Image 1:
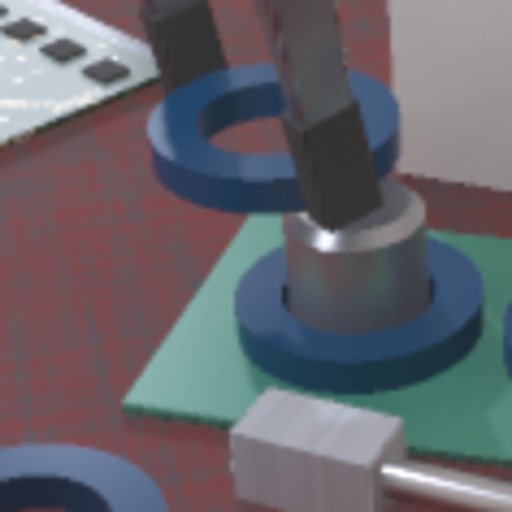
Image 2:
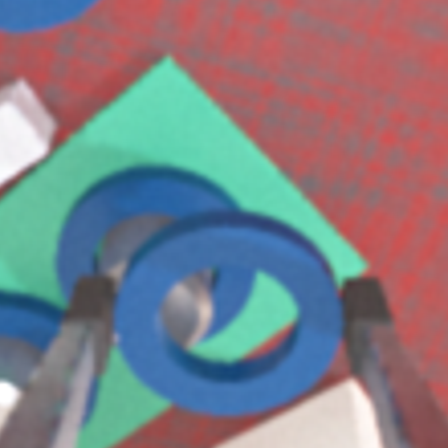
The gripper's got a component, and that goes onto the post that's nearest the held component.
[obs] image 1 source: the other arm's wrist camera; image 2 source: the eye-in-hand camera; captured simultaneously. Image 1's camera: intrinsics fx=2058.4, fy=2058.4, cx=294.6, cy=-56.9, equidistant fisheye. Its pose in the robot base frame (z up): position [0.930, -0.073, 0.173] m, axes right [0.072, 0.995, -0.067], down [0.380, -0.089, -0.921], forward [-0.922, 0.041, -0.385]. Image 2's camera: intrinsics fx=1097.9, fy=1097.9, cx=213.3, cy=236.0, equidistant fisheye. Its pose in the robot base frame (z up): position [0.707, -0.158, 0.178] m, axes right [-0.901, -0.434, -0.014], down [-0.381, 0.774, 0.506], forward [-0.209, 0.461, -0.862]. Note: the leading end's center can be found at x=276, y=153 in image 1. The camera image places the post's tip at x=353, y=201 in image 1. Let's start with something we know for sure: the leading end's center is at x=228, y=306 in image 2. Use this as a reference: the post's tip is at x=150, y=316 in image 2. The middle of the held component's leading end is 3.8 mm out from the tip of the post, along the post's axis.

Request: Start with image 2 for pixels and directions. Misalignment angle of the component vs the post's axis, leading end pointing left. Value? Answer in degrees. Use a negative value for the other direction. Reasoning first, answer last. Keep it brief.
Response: Leading end at x=228, y=306
10 mm back along its center line: x=228, y=341
If it were straight, that would be at x=228, y=341
The difference has a component of 0.0 px left
At about 6.32 px/mm, that's 0.0 / 6.32 = 0.0 mm
Its back end leans asin(0.0 / 10) = 0° that way
=> 0
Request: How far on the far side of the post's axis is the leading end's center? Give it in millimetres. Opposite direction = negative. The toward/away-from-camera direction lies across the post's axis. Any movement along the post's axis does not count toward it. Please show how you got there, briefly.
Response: Image 2: leading end at x=228, y=306, post at x=150, y=316
Image 1: leading end at x=276, y=153, post at x=353, y=201
Let g be the gap along the axis, d the offset away from image 2's camera, and s the offset to the right in image 2
s ≈ 13.1 mm
In image 2 it looks -3.1 mm out along the axis: 0.57 g + 0.82 d - 0.05 s = -3.1
In image 1 it looks 7.9 mm out along the axis: 0.87 g + 0.22 d + 0.45 s = 7.9
Solving: g = 3.7 mm, d = -5.6 mm
=> -5.6
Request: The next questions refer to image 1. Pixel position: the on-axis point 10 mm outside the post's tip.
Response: x=349, y=141
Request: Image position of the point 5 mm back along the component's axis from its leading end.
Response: x=274, y=123
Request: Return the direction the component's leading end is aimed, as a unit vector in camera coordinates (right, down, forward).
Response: [0.07, 0.92, 0.38]
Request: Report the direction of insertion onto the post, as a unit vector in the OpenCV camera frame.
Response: [0.07, 0.92, 0.38]
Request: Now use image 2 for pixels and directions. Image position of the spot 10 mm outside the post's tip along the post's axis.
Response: x=146, y=351
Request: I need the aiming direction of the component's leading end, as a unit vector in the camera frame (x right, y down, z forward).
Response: [0.01, -0.51, 0.86]
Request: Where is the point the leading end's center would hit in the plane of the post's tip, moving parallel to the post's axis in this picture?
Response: x=228, y=293
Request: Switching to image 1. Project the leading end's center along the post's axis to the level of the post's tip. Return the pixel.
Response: x=278, y=175
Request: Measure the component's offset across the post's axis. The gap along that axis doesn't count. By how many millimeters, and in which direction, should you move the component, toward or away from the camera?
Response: 9.5 mm toward the camera
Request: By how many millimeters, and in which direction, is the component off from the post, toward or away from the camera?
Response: 9.5 mm away from the camera
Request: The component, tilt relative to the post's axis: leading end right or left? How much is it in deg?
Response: 0 degrees
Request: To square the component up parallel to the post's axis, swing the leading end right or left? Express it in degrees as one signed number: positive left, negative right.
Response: 0
